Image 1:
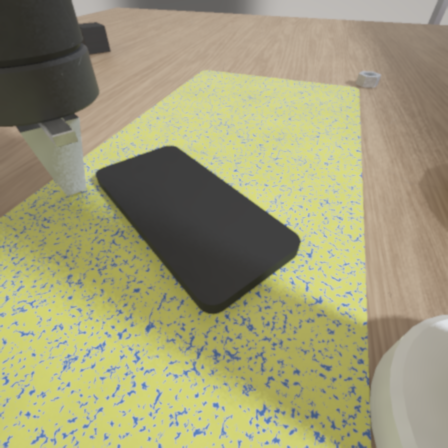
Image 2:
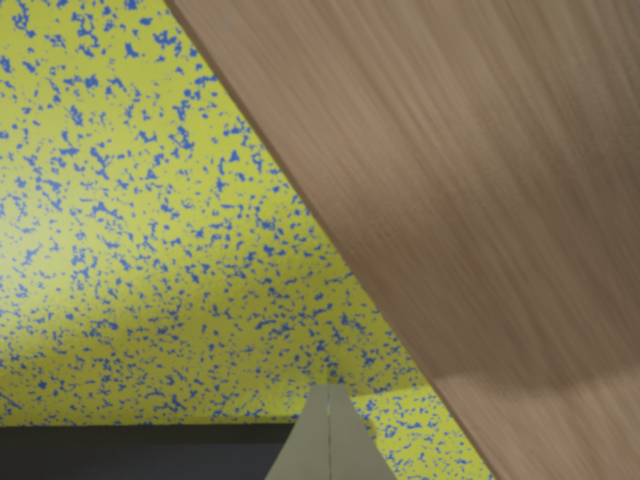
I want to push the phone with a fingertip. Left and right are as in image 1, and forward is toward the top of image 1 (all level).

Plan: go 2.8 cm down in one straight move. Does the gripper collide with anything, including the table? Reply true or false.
true
